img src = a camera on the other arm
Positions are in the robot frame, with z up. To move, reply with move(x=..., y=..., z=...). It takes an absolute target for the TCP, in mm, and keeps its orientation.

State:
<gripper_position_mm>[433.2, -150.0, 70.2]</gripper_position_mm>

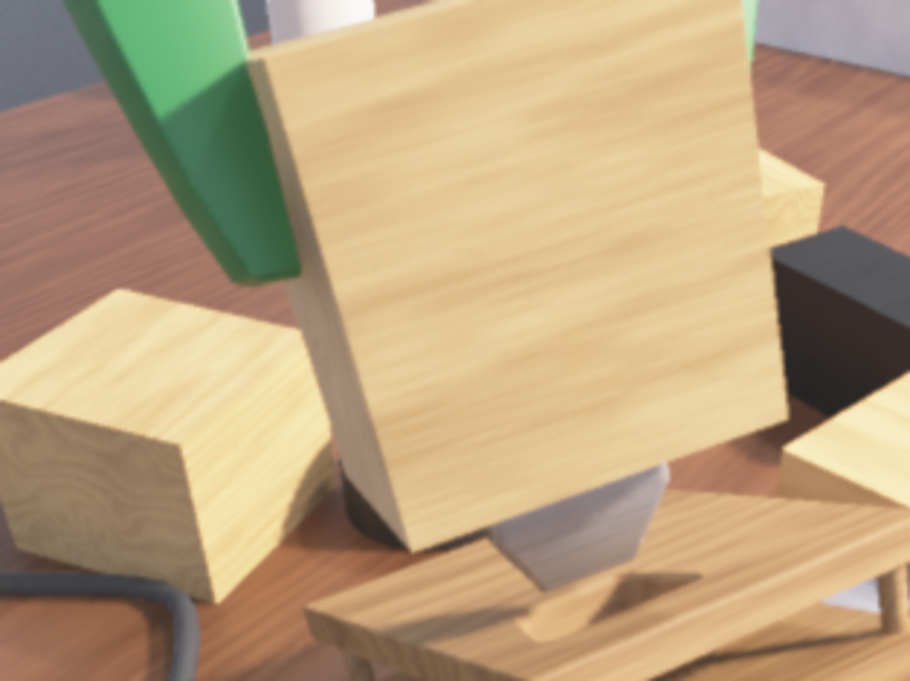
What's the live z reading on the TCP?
70.2
